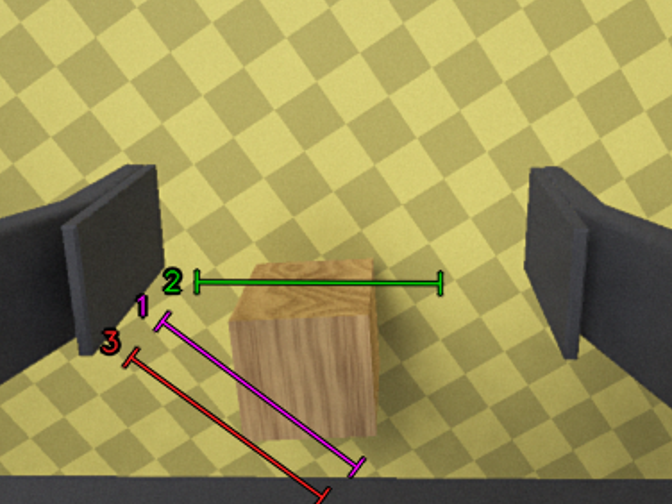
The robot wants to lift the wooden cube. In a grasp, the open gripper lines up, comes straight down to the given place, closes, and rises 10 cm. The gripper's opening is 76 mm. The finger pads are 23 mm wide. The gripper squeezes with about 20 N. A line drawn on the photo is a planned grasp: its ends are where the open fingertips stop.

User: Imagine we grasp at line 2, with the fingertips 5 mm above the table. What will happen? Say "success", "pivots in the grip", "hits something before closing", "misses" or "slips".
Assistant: success
